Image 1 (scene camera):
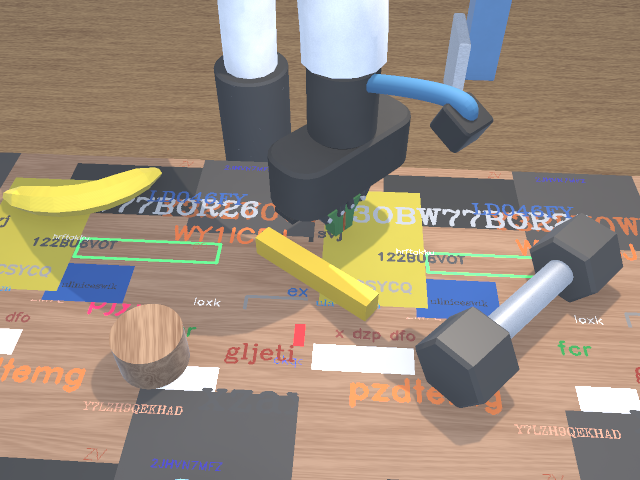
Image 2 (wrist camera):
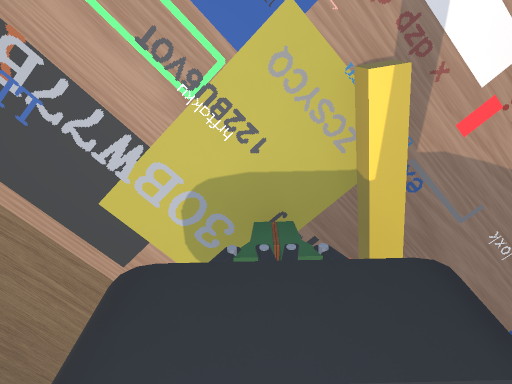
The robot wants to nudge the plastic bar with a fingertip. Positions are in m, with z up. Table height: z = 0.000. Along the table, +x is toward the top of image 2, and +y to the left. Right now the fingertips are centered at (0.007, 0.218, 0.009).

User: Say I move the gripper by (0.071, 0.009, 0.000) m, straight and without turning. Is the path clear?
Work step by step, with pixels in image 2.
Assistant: Path of the gripper's tip: (273, 232) to (257, 102)
Height above the table: 0.009 m to 0.009 m
Nothing is in the way.
Answer: Yes

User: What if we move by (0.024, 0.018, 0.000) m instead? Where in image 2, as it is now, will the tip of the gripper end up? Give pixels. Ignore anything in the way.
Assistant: (240, 194)

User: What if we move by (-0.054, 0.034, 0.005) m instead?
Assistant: (217, 312)

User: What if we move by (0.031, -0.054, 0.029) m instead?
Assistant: (403, 206)
